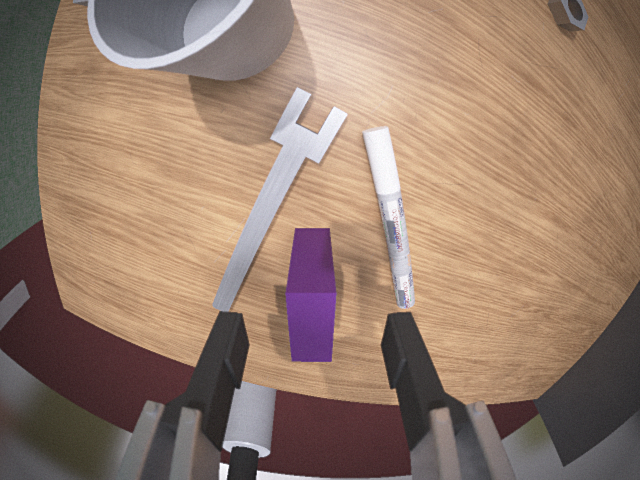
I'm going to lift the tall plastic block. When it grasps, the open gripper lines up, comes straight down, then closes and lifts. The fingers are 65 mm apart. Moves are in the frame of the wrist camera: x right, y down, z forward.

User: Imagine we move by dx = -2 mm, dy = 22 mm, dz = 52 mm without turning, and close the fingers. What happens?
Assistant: It's held firmly, and lifts cleanly.
